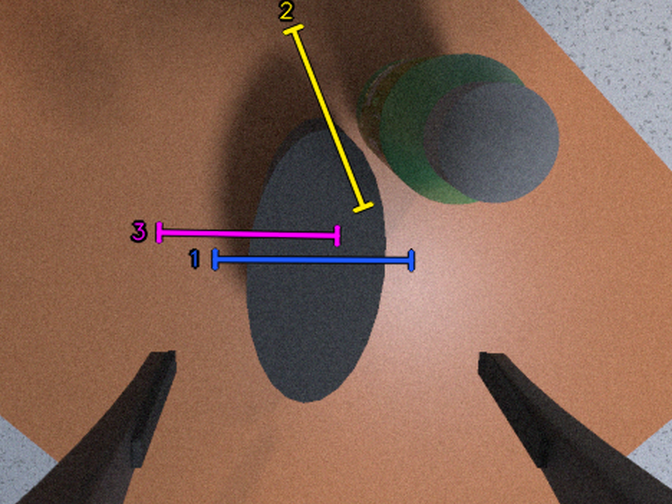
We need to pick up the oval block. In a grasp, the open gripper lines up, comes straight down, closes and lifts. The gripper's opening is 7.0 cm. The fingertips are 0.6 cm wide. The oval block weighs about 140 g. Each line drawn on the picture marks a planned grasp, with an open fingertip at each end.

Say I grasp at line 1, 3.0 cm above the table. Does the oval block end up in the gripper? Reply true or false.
true
